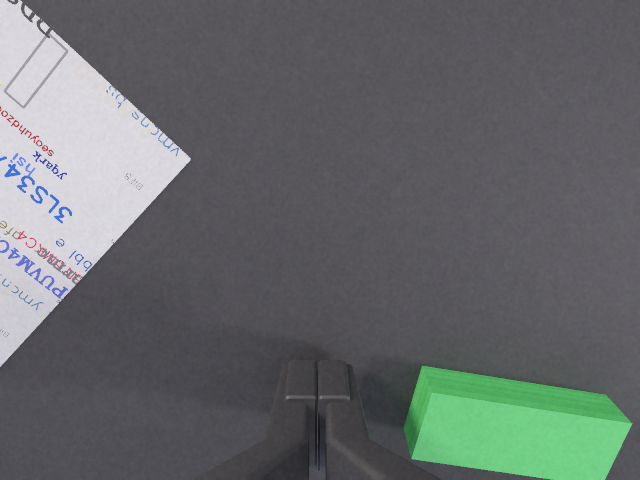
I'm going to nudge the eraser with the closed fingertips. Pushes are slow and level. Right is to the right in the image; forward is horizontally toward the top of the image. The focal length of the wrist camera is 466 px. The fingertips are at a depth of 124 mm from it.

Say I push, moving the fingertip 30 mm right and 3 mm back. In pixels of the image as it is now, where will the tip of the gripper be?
[428, 403]

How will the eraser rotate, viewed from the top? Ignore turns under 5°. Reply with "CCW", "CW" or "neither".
neither
